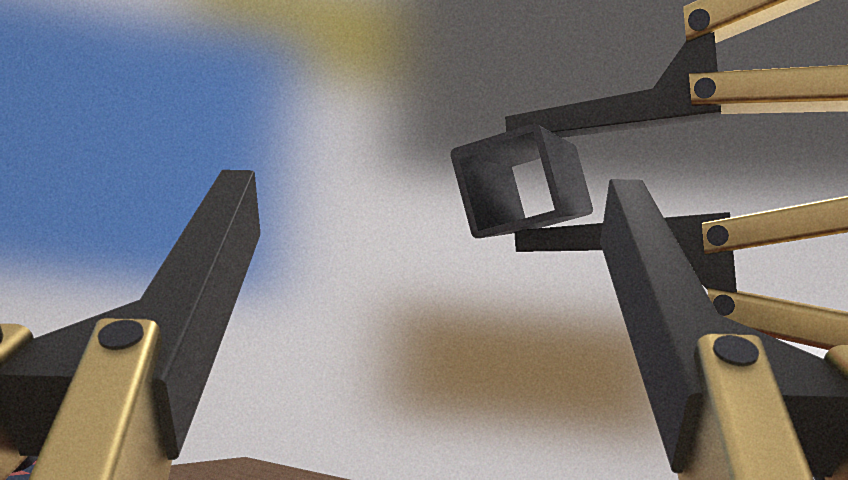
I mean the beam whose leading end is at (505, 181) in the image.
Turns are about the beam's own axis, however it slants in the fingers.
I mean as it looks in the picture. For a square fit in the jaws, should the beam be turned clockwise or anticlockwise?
Clockwise
